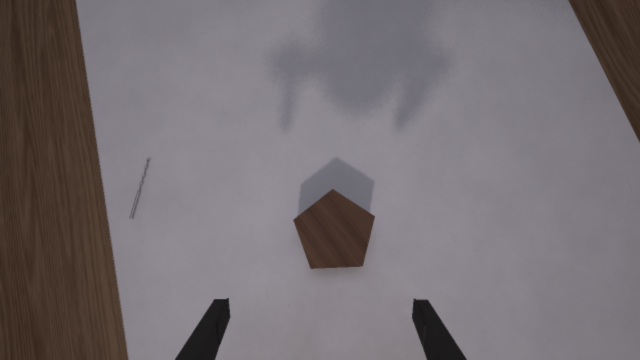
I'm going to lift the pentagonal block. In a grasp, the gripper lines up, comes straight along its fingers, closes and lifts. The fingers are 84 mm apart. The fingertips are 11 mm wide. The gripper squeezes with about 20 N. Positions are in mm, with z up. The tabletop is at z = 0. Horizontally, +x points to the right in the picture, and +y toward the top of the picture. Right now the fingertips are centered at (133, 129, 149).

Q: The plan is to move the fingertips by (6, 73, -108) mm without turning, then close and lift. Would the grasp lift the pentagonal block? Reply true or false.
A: false
